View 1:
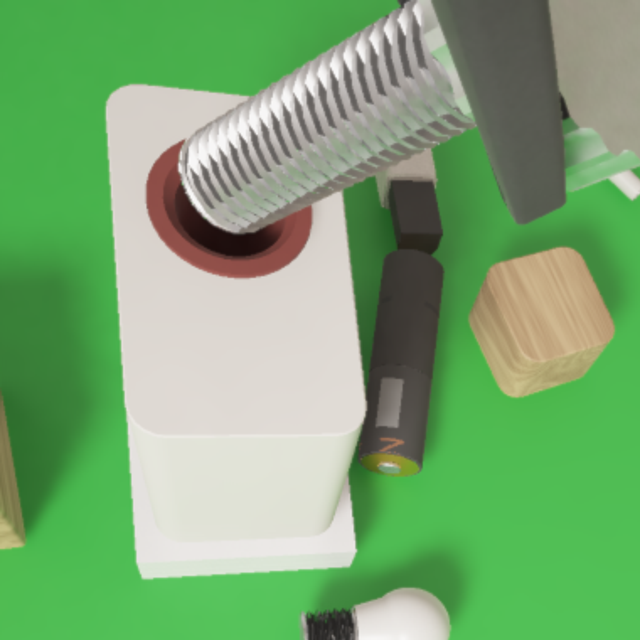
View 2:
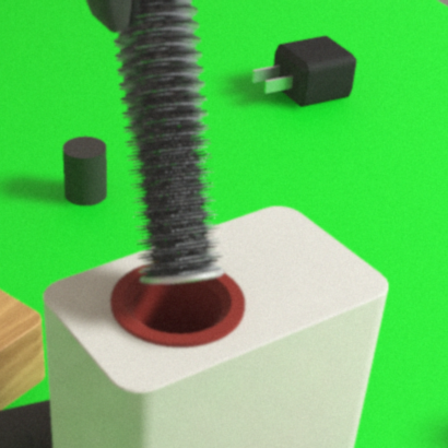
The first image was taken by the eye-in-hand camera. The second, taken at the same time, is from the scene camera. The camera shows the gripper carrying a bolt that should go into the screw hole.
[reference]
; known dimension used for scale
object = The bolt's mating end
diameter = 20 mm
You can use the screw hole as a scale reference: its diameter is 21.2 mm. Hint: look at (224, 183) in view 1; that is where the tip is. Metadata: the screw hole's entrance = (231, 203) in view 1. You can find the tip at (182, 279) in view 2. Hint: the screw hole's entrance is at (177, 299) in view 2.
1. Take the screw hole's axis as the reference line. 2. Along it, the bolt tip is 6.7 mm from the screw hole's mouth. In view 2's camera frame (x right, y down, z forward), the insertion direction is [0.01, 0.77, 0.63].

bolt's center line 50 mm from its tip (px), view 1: (396, 91)
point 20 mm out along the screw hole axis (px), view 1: (230, 138)
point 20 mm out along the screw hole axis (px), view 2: (180, 228)
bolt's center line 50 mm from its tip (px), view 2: (158, 56)
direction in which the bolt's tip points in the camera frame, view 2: [0.11, 0.99, 0.11]
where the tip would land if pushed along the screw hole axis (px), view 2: (181, 302)
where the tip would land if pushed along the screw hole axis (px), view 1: (224, 203)
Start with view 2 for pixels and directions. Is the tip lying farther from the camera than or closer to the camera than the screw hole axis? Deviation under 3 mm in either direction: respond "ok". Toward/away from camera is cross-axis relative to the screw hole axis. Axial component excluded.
ok
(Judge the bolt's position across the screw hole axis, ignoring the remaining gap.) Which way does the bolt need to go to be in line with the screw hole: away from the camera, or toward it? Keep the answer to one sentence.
It needs to go away from the camera.
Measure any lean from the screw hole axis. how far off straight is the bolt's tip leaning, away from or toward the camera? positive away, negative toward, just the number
-33°
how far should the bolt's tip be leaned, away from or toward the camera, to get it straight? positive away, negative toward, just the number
+33°
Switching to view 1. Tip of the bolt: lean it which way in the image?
Right
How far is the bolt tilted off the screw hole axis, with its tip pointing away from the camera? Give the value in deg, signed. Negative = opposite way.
10
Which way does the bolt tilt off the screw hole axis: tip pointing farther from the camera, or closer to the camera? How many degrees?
farther, 10°
